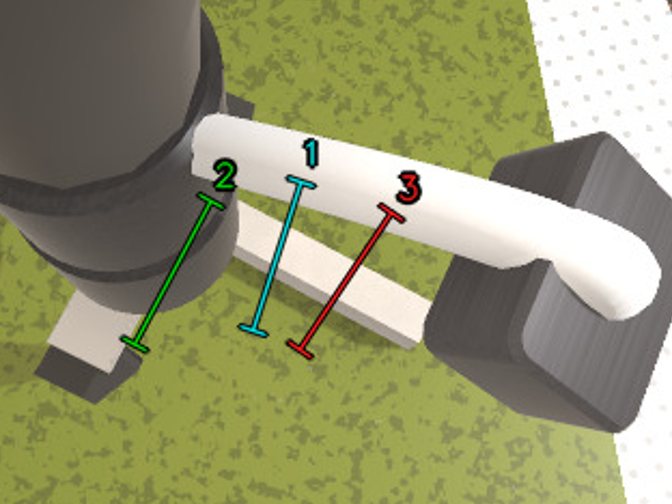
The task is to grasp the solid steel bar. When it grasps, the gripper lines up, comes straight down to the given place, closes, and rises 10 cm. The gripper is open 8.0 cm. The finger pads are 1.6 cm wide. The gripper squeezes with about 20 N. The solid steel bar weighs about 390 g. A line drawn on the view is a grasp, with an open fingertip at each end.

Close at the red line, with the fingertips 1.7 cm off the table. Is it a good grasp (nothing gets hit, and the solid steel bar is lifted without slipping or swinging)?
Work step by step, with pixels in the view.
Open fingertips: [299, 349] and [391, 212]
Way in: clear.
The fingers overlap it by 0.3 cm from their tips.
Width at the pads: 2.0 cm
Once gripped, the pads press on it head-on.
Weight: about 390 g
Center of mass: [308, 267], 1.9 cm horizontally from the middle of where it's gripped
The pads can hold that.
Answer: Yes.
